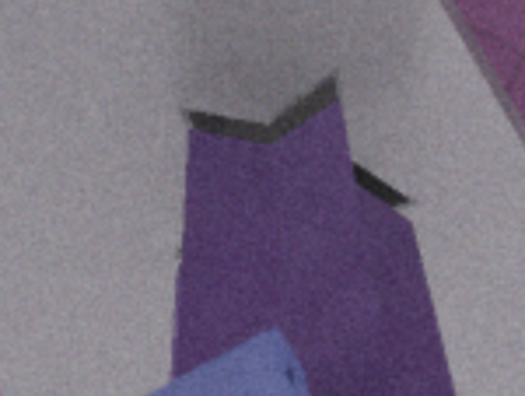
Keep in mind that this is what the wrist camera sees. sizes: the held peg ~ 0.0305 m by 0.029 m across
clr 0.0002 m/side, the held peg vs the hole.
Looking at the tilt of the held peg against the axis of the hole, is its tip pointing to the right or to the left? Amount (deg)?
left, 2 deg
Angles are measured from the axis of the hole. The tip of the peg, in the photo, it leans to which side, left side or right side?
left
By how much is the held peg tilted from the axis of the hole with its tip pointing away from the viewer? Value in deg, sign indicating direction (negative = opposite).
-3
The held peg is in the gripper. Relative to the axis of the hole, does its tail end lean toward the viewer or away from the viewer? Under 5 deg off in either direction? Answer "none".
none
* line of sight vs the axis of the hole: 18 deg
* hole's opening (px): (285, 191)
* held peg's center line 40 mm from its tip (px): (298, 351)
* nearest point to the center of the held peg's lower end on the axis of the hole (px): (285, 211)
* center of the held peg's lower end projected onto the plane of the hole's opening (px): (286, 191)
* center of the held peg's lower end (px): (286, 210)
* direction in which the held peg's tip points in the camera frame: [-0.11, -0.46, 0.88]
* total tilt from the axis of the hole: 4 deg
